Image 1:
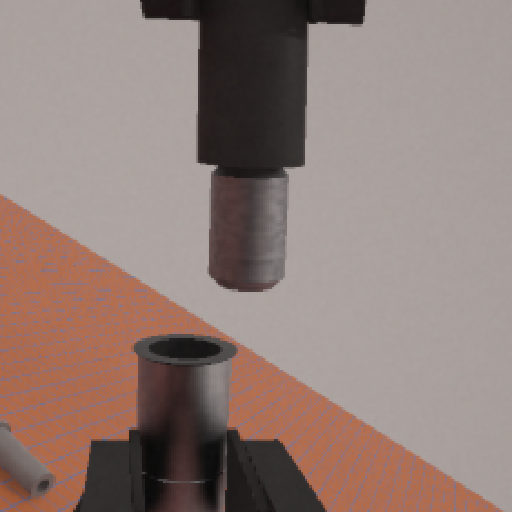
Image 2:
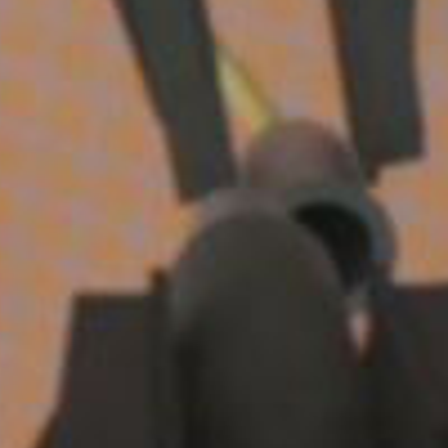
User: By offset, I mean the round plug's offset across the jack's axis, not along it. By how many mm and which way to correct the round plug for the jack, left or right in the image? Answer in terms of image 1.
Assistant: 7 mm left
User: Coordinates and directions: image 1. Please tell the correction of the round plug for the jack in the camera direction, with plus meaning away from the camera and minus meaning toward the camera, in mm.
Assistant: +5 mm
